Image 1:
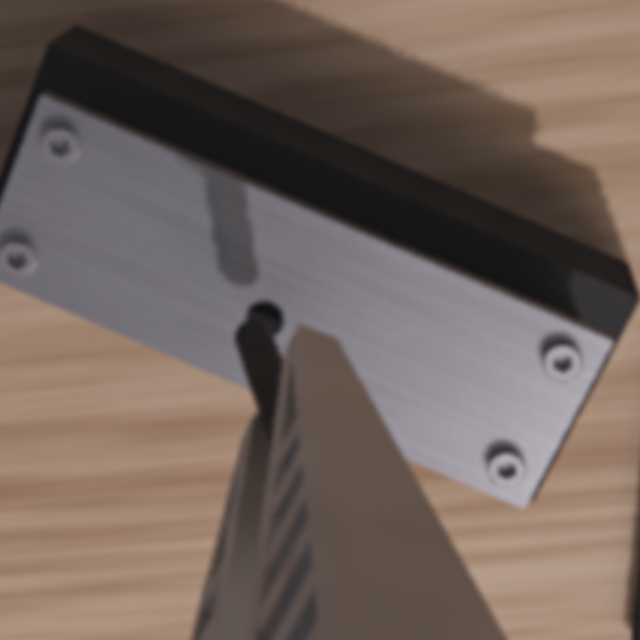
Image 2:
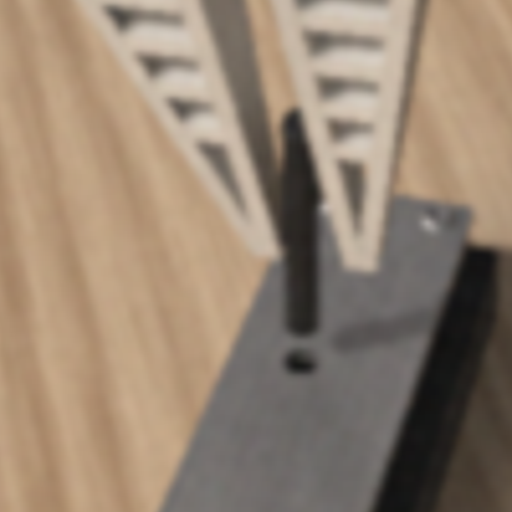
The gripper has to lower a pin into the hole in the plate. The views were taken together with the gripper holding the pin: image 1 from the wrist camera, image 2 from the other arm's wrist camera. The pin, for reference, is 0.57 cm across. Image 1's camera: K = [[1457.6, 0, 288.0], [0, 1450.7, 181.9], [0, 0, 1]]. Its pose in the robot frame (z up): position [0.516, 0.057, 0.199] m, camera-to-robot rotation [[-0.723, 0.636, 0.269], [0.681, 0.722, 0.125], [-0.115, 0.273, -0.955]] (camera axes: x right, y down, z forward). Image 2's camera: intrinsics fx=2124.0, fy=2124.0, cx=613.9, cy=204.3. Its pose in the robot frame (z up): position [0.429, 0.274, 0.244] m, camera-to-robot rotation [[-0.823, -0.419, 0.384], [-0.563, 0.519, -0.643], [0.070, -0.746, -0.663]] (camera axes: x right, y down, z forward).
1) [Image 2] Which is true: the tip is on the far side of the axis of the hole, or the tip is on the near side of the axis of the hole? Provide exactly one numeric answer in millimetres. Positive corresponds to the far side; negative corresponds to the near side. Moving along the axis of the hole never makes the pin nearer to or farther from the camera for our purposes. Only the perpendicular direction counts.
+0.8
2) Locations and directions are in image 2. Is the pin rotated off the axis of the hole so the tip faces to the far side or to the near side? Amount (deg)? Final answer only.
Far side, 16°
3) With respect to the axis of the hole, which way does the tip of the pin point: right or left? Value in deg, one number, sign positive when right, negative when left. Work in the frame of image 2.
-1
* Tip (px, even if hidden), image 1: (252, 335)
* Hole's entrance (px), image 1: (264, 319)
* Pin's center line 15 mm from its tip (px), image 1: (268, 377)
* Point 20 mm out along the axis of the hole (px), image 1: (245, 372)
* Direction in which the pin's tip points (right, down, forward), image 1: [-0.16, -0.28, 0.95]
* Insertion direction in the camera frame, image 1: [0.11, -0.27, 0.96]
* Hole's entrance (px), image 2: (301, 361)
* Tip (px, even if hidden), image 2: (302, 324)
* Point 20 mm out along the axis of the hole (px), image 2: (298, 270)
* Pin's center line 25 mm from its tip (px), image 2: (301, 242)
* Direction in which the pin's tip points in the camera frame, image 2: [-0.12, 0.54, 0.83]
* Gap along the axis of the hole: 7.4 mm
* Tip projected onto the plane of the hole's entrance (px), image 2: (303, 357)
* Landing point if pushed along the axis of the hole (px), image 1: (259, 316)
